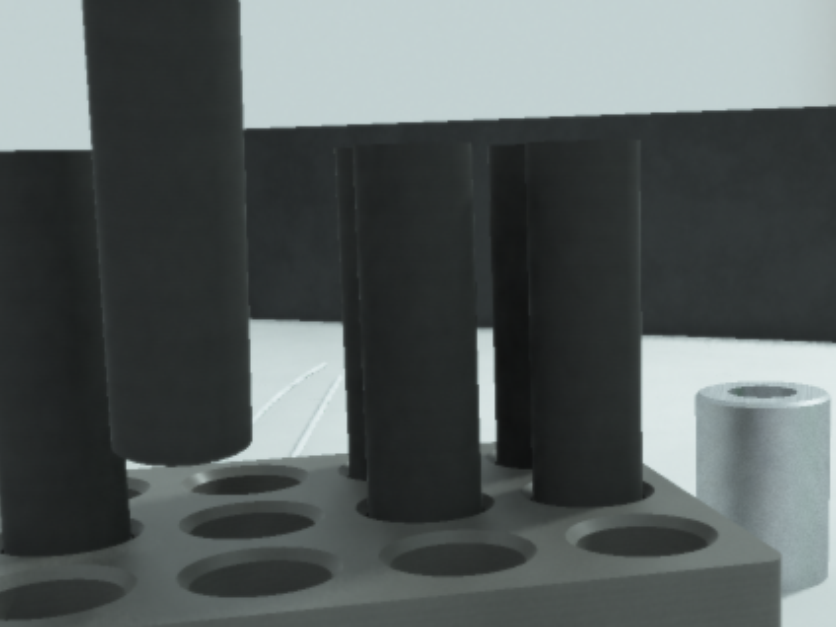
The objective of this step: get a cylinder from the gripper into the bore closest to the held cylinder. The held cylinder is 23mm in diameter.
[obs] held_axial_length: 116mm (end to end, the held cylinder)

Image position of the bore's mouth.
(260, 570)
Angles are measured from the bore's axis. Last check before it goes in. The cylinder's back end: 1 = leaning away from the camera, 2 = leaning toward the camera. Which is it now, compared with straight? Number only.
2
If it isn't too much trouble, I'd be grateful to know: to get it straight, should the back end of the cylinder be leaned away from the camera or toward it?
Away
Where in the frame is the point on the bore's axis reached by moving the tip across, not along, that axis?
(253, 438)
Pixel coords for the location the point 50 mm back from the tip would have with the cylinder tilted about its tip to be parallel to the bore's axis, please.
(162, 138)
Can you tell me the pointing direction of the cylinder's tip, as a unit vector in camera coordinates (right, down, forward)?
[-0.04, 0.95, 0.32]
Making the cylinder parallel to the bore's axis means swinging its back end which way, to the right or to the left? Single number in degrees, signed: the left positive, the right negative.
+1
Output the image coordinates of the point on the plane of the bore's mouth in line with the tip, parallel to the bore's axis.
(191, 572)
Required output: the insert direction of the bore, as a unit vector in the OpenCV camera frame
[0.02, 0.99, 0.16]
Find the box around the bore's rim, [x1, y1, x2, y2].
[188, 549, 332, 593]
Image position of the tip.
(182, 440)
